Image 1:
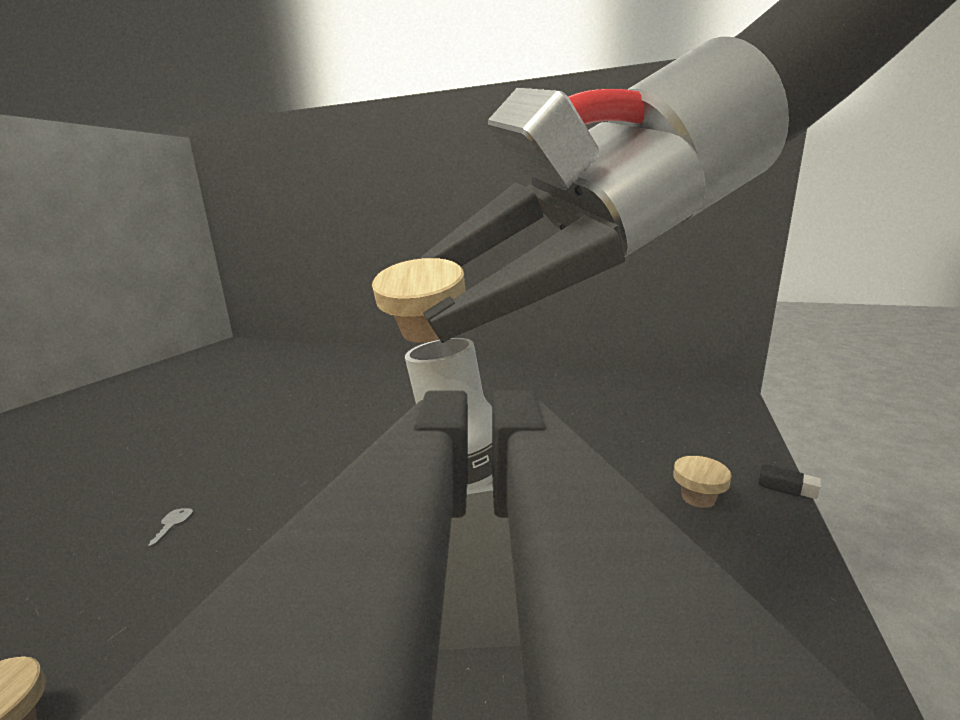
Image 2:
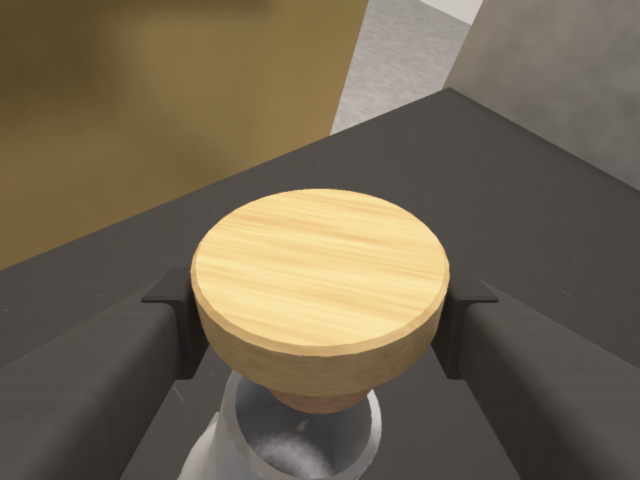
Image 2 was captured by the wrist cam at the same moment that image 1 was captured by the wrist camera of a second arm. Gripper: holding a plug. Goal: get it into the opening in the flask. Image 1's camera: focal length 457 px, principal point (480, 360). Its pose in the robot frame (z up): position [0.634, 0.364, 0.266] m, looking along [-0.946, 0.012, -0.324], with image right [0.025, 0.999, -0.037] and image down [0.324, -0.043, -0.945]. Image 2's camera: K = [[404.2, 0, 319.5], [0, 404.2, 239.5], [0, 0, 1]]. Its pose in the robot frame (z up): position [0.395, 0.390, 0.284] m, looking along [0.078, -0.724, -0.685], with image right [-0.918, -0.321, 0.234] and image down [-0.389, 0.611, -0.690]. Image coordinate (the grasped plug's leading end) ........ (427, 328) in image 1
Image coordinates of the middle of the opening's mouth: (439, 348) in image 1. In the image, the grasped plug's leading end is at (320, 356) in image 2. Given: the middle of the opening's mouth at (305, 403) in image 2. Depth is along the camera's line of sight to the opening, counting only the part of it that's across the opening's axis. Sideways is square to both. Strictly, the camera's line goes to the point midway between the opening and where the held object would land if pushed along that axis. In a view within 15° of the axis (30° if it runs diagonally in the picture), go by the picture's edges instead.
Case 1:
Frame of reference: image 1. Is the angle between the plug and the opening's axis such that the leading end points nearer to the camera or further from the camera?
Further
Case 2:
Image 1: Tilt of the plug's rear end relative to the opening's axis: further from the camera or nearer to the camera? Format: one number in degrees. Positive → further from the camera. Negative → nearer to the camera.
-16
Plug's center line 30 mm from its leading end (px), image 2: (320, 255)
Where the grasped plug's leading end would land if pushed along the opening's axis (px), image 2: (305, 387)
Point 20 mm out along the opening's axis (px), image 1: (431, 314)
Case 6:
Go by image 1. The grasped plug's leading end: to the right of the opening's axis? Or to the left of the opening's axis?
Left
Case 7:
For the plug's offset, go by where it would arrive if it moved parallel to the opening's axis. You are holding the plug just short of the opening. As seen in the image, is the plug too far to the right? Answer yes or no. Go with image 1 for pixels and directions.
No
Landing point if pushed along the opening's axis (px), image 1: (432, 350)
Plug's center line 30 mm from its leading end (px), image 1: (418, 278)
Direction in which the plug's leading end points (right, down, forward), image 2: [0.00, 0.80, 0.59]
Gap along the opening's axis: 12.8 mm
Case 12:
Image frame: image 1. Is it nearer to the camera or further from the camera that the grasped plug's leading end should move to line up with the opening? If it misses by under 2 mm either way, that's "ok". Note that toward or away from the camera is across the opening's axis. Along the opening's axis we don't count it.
ok
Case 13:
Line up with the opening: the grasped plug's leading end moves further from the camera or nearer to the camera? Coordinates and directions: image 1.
Further
